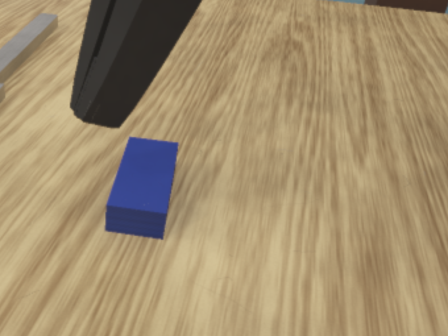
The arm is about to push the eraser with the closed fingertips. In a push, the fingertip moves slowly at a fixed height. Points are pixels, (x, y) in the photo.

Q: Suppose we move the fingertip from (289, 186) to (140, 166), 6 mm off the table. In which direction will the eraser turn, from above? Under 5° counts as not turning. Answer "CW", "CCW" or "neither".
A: CCW
